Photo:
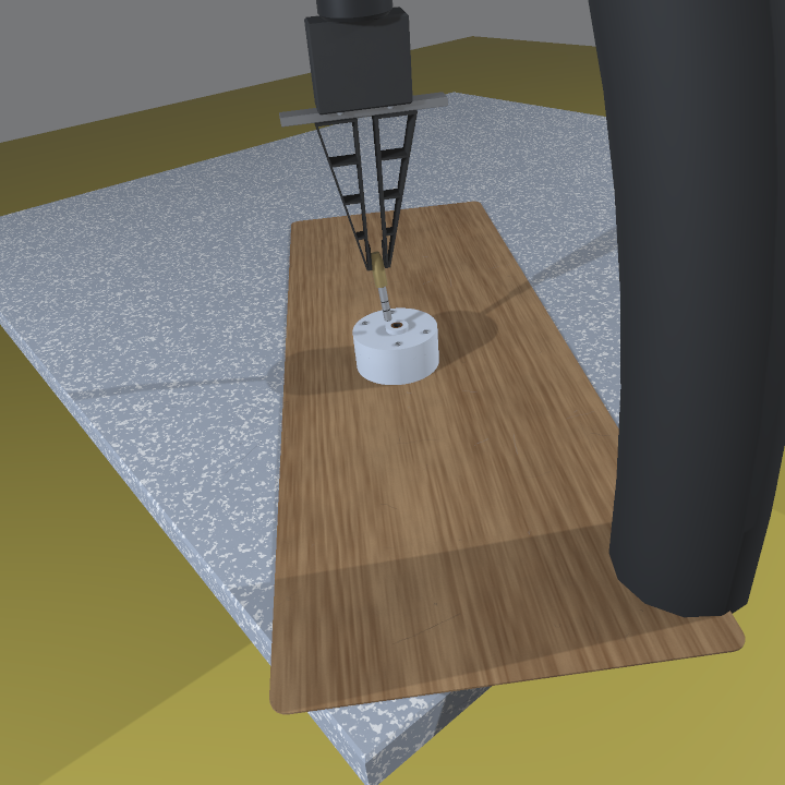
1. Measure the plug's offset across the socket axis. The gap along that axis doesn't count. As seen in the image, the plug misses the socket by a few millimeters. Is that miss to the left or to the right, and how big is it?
To the left, 6.4 mm

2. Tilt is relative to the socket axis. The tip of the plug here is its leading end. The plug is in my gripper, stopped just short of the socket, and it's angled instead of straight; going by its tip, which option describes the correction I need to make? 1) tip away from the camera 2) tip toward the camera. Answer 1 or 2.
1

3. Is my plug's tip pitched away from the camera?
No.

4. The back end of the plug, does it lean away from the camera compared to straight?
Yes

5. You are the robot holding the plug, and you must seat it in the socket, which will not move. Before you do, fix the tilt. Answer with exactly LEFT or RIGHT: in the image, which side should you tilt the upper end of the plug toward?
RIGHT

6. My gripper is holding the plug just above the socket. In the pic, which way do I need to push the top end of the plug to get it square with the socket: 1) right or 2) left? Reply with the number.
1

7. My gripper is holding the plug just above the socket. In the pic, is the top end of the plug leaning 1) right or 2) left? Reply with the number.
2
